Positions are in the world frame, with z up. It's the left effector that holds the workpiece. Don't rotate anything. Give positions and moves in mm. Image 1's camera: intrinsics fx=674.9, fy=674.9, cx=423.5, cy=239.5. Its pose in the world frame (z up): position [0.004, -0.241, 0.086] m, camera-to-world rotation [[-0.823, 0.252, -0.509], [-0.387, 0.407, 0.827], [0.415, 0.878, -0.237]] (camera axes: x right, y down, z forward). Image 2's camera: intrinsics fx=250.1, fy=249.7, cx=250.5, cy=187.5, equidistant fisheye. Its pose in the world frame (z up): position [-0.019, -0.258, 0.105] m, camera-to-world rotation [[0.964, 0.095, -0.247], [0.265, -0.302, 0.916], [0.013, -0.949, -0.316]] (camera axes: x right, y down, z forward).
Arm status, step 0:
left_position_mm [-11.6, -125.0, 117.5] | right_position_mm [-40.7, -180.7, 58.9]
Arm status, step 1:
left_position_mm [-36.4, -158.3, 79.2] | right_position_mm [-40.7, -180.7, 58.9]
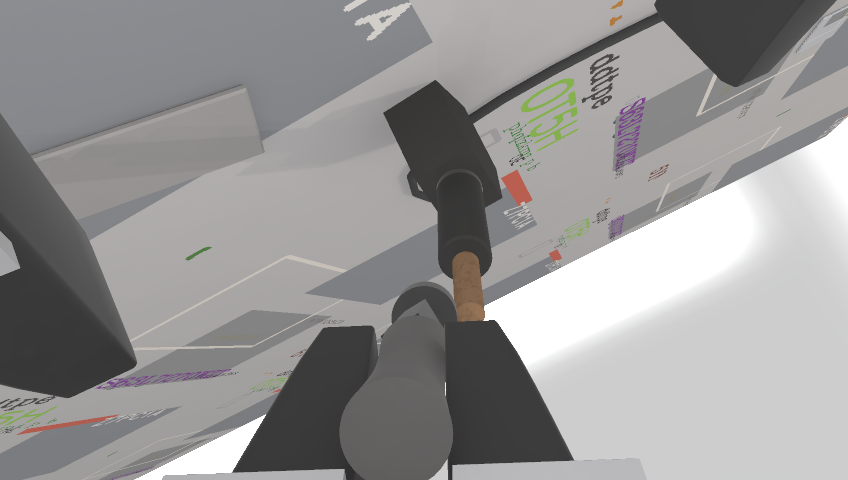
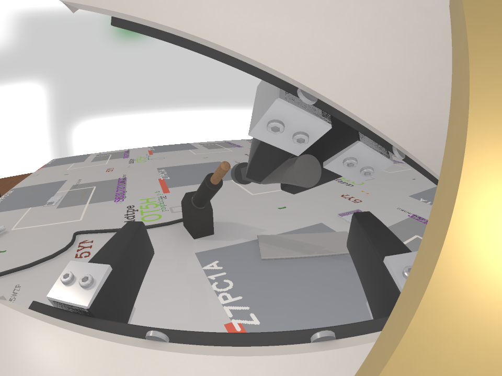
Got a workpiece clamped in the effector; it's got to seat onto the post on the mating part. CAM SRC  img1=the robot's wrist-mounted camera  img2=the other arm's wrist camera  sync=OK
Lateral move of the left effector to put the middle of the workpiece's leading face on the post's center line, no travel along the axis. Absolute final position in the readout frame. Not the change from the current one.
[-44.0, -159.2, 85.5]
